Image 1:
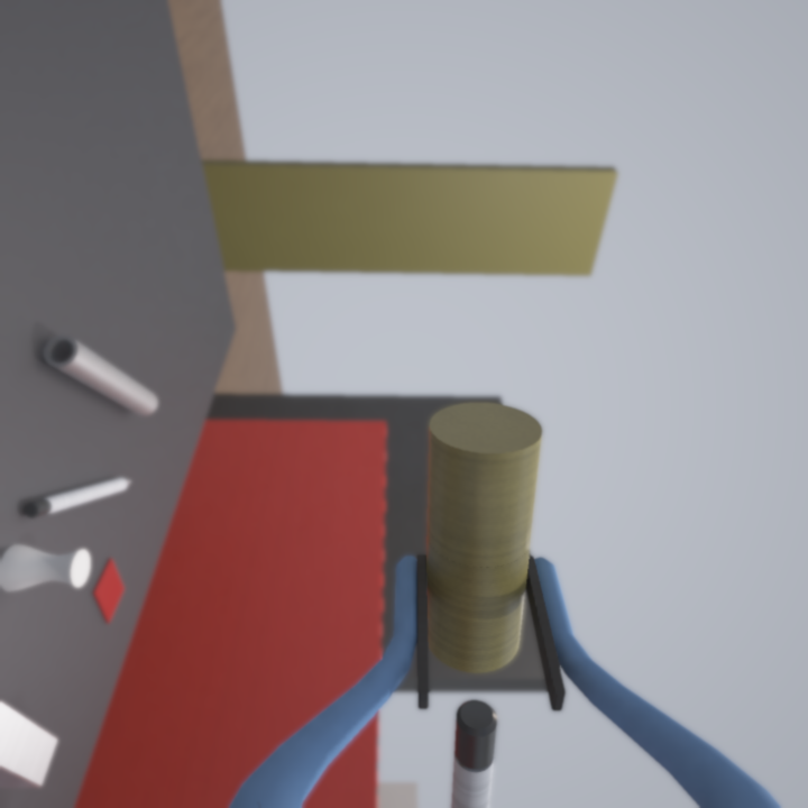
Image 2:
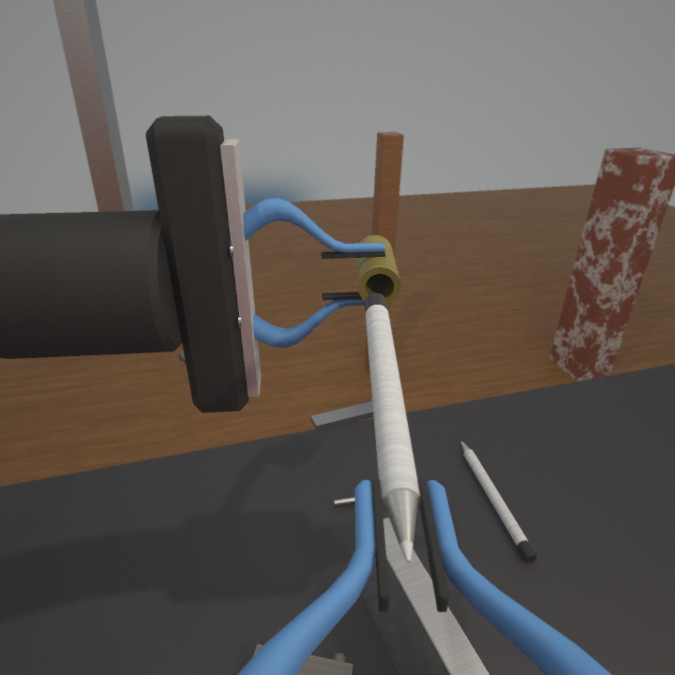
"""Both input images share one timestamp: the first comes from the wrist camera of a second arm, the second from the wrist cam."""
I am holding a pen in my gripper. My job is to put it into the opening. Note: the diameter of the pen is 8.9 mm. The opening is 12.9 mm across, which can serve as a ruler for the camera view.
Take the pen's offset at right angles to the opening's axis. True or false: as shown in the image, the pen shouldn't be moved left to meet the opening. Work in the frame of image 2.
True
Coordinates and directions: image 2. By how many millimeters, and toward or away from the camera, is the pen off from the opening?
2.2 mm toward the camera.
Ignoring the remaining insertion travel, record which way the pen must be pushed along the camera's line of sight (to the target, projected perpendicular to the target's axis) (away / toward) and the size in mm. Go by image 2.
Away, 2.2 mm
